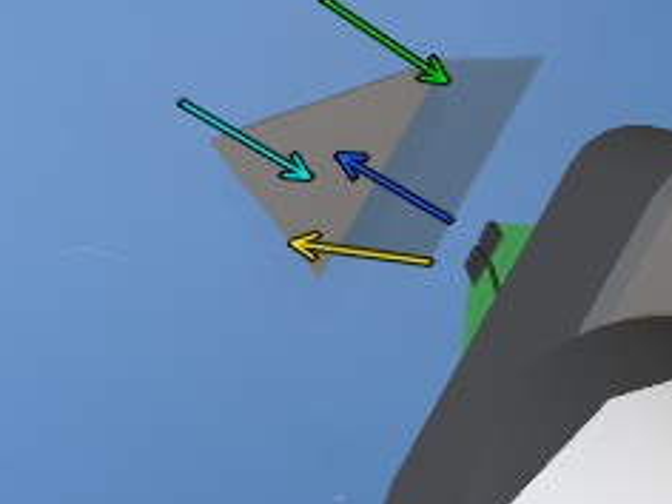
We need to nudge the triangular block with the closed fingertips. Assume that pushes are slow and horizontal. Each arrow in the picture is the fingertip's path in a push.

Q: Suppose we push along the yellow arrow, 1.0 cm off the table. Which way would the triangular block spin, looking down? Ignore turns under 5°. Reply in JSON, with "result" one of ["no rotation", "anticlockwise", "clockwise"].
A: {"result": "clockwise"}
